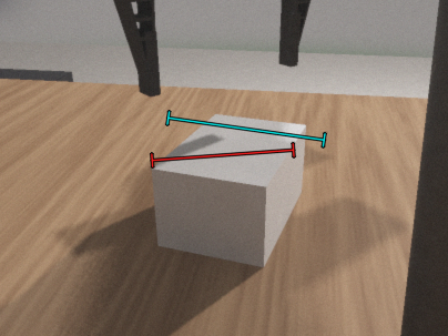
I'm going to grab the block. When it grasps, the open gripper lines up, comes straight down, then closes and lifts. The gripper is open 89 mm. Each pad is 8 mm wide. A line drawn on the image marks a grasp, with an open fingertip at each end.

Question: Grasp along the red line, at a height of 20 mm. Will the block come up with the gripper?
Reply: No
